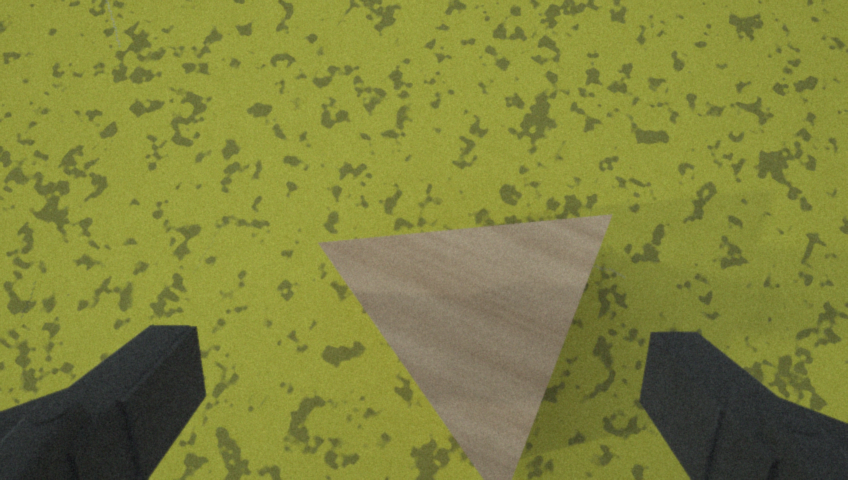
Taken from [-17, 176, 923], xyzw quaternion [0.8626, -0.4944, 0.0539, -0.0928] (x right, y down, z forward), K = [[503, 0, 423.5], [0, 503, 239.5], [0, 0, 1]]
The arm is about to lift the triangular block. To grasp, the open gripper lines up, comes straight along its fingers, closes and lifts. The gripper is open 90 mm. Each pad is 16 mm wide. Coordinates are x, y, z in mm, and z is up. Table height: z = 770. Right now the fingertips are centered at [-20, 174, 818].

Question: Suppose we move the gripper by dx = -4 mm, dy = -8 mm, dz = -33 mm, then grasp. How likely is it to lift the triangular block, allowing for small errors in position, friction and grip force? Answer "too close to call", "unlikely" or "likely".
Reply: too close to call
